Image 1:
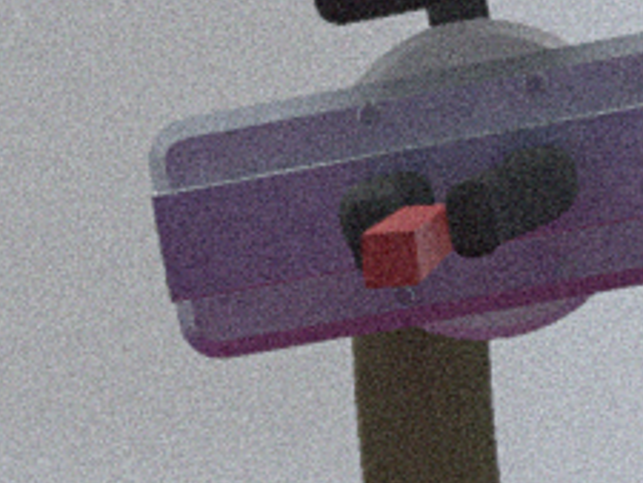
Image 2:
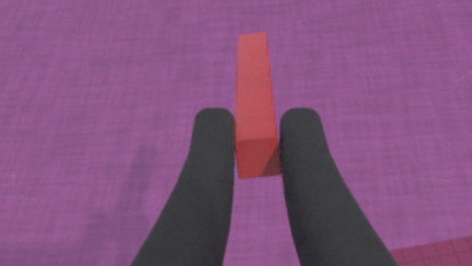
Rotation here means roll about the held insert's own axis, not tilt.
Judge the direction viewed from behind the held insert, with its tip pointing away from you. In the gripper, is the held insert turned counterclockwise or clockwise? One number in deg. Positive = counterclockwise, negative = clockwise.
7
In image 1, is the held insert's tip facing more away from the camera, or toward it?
Toward
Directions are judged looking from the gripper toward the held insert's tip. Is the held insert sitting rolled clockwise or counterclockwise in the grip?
Counterclockwise
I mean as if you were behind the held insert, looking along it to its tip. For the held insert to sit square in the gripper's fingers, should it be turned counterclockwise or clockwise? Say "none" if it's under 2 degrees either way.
Clockwise
